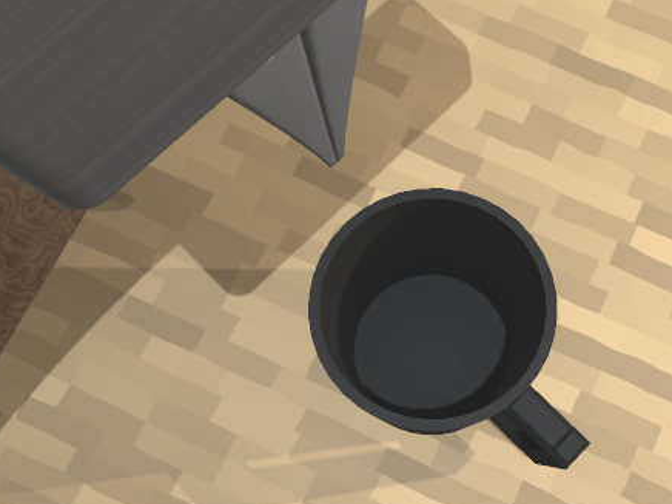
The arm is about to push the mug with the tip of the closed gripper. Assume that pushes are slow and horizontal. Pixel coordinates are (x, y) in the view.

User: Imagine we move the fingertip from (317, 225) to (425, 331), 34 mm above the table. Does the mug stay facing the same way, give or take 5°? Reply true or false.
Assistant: true
